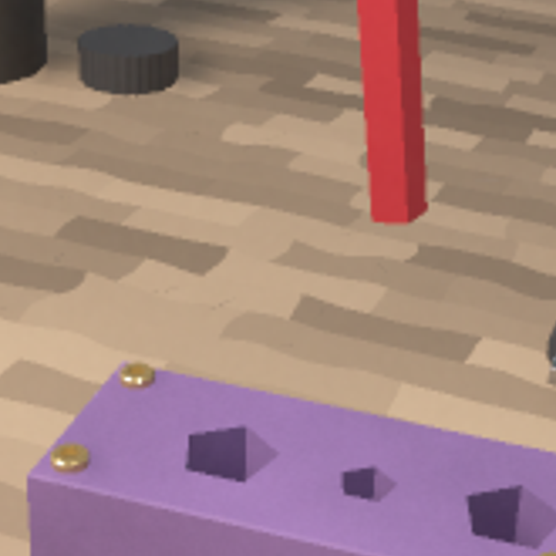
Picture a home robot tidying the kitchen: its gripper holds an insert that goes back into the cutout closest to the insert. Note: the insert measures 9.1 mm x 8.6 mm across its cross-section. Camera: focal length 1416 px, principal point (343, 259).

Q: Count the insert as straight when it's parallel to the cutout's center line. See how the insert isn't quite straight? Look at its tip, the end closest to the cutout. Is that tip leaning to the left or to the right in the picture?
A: Right

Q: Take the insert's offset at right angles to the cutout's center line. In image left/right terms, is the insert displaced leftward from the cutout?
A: No

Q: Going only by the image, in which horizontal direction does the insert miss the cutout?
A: Rightward
